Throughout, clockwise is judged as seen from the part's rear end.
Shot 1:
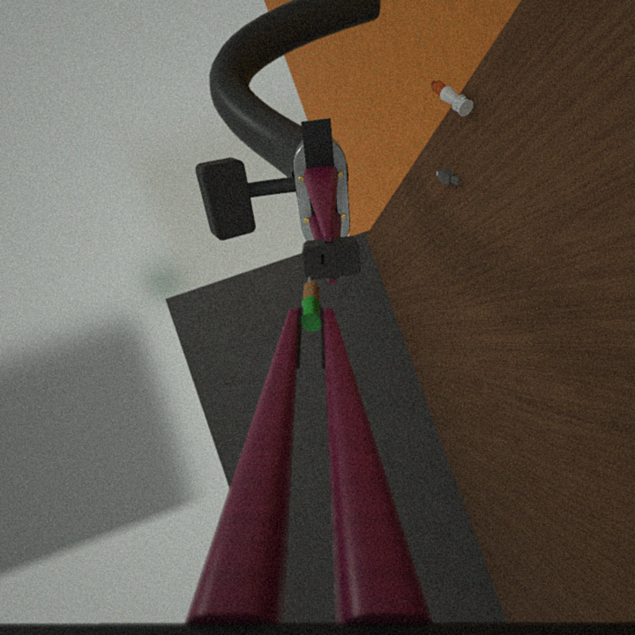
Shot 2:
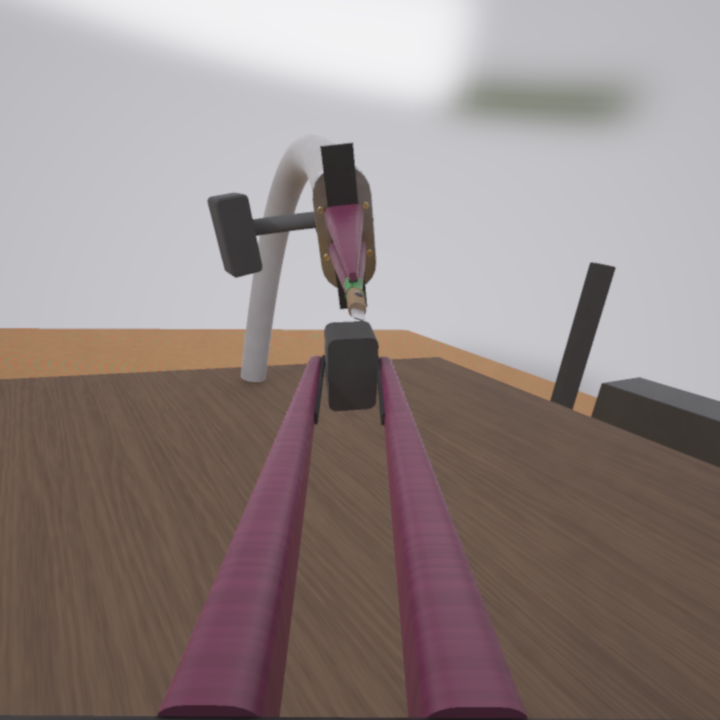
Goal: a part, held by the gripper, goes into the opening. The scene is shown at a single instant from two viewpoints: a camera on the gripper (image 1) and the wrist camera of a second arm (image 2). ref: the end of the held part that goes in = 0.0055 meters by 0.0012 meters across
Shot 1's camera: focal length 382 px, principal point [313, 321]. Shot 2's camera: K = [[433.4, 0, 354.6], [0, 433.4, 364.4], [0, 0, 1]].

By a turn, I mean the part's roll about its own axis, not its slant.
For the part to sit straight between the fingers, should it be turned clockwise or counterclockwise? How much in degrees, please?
Clockwise, 25°
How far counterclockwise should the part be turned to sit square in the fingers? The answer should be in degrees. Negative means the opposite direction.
-25
